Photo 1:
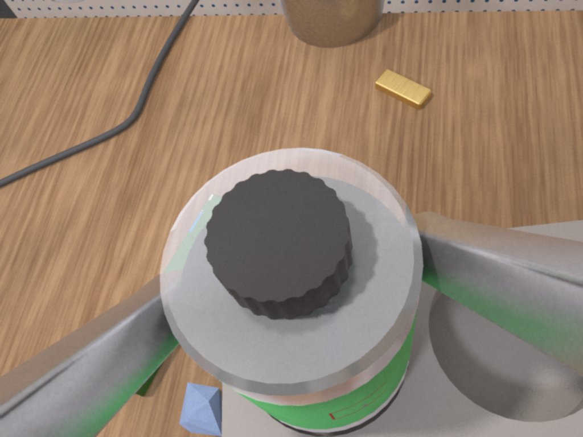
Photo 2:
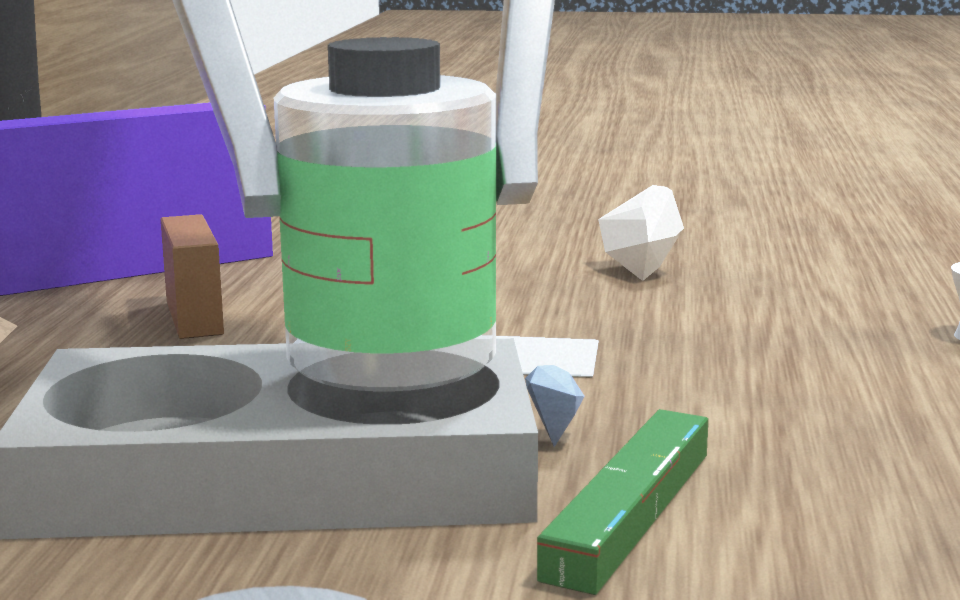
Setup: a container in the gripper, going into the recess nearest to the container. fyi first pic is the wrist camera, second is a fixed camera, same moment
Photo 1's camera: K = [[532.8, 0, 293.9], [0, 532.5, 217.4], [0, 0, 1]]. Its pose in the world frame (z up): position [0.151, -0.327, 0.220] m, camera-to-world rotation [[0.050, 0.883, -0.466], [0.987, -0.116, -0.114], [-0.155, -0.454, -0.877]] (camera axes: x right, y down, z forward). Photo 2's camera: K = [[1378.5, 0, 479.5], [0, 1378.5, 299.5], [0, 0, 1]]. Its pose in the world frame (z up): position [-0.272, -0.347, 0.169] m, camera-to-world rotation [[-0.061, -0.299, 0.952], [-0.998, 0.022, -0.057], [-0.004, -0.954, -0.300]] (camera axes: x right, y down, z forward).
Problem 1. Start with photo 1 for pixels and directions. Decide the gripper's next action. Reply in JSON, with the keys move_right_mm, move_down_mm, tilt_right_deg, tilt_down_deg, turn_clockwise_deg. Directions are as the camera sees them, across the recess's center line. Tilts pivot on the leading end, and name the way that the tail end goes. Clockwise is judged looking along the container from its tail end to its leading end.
{"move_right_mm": -0.4, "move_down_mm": -0.2, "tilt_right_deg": 0, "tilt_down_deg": 0, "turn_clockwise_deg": 0}
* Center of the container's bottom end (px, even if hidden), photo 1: (322, 341)
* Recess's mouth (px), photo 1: (324, 346)
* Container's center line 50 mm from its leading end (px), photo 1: (302, 294)
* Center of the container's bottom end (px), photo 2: (391, 356)
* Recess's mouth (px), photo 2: (393, 383)
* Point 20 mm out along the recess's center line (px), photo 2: (392, 318)
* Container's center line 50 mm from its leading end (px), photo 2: (387, 186)
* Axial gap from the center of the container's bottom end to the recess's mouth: 8 mm
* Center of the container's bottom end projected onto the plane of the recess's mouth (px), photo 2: (392, 383)
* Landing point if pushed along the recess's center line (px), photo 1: (325, 346)
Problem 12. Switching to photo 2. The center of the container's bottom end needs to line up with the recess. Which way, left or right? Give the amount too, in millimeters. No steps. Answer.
0 mm
